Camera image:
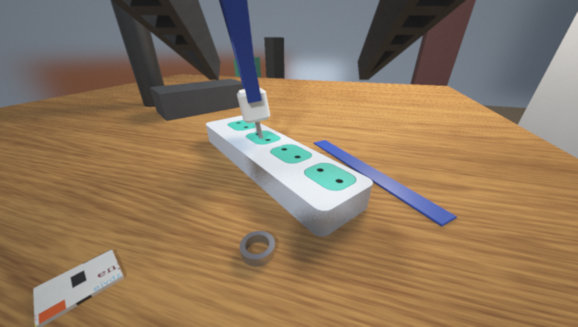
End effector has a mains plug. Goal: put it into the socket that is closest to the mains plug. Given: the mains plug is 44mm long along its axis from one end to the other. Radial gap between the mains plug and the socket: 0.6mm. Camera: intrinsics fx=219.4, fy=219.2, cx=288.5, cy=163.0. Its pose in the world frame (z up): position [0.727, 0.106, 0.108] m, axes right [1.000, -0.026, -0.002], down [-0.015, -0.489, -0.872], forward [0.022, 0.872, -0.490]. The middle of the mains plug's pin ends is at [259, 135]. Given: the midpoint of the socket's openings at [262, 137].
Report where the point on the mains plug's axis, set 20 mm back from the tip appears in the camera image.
[255, 116]

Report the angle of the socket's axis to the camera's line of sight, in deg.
68°

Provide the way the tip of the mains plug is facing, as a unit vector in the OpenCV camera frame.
[0.15, 0.90, 0.41]

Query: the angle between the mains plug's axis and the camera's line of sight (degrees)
74°

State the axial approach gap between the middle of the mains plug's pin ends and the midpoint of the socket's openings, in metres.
0.0030 m

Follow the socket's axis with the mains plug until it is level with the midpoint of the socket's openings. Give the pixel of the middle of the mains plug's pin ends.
[260, 138]

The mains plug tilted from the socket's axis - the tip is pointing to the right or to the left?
right

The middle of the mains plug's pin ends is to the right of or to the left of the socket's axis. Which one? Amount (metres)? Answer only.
left, 0.0029 m

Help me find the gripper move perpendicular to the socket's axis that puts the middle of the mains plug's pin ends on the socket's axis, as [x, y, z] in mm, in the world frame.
[2.5, 3.8, 0.0]

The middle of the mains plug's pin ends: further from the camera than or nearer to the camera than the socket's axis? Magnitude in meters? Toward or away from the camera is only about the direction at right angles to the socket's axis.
Hard to tell from this view: somewhere between 0.0070 m nearer and 0.0050 m further. A closer look or another angle would help.

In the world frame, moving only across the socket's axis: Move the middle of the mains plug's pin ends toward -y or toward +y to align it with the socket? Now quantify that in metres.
Unclear from this view: probably between 0.0030 m -y and 0.0090 m +y. I'd look again from closer, or from another side.

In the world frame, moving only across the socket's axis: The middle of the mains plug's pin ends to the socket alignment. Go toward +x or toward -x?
+x

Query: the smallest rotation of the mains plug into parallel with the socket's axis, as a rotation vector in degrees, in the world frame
[5, 9, 0]

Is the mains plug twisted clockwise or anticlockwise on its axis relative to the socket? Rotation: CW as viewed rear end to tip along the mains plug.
clockwise

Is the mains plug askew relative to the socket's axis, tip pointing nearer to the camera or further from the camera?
nearer

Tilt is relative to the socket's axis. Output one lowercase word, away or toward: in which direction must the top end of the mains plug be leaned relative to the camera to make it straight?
toward
